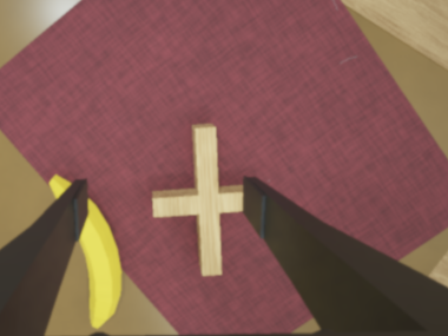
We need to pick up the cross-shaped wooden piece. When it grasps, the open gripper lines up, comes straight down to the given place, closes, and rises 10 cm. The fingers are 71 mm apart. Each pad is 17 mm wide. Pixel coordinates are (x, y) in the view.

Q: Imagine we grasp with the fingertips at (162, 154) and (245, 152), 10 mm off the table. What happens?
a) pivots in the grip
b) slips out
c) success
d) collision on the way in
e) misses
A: c
